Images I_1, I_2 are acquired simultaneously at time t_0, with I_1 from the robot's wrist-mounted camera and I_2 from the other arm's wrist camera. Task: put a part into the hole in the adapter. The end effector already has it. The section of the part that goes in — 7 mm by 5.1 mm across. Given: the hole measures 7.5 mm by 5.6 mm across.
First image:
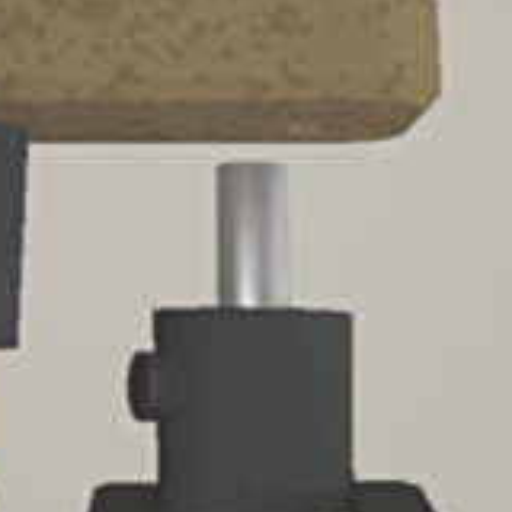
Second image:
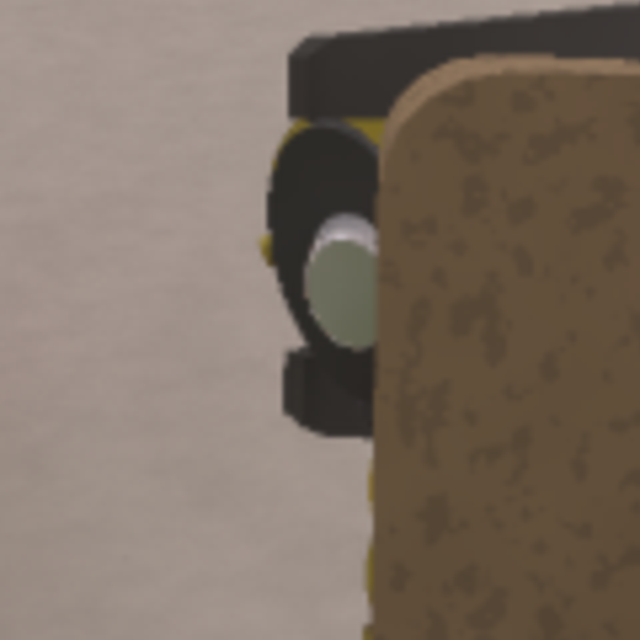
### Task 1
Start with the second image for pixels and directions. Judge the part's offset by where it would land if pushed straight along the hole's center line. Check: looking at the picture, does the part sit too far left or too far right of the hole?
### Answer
Too far left

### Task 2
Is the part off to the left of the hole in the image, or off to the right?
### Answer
It's off to the left.

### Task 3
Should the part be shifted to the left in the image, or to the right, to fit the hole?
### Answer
It should be shifted to the right.

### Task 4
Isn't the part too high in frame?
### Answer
No

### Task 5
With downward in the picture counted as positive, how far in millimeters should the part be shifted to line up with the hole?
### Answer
-6.5 mm

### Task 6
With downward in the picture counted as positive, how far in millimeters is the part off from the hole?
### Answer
+6.5 mm
